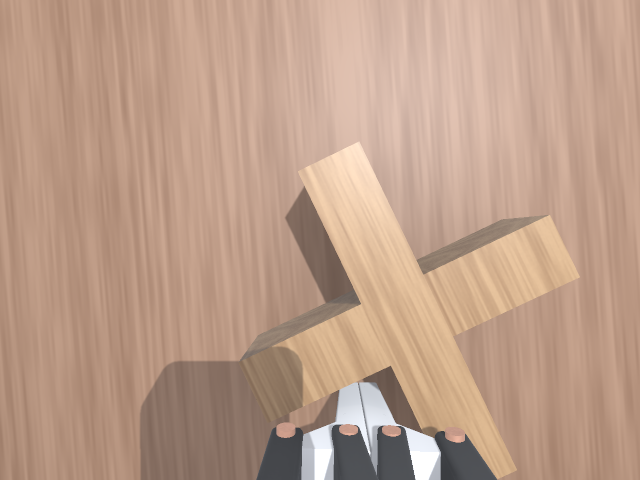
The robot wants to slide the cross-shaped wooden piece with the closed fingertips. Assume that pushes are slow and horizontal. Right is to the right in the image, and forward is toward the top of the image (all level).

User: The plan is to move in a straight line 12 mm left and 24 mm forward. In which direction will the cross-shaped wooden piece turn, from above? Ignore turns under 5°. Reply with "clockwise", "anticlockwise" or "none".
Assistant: clockwise
